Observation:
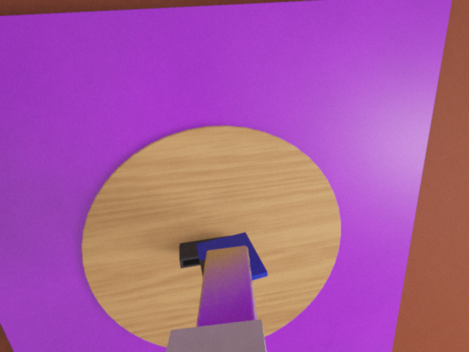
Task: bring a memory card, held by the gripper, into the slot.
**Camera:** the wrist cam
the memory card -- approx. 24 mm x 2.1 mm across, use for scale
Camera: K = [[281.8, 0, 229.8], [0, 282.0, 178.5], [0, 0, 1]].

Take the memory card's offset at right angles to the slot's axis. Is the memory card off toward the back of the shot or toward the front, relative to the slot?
Toward the front
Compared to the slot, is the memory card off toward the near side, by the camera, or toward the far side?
Toward the near side, 9.9 mm.
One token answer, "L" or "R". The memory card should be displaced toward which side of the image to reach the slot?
L
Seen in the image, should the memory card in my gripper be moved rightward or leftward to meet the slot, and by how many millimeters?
Leftward, 7.9 mm
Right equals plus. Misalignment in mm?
7.9 mm
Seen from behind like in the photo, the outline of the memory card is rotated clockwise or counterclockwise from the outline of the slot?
counterclockwise
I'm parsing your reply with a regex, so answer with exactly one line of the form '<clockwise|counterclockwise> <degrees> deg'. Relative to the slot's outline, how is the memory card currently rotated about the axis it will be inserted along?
counterclockwise 4 deg
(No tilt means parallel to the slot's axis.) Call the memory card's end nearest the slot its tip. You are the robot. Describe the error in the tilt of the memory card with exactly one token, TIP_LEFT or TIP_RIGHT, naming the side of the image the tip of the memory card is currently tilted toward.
TIP_LEFT
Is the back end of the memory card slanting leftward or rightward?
It slants rightward.
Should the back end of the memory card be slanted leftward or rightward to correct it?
It should be slanted leftward.
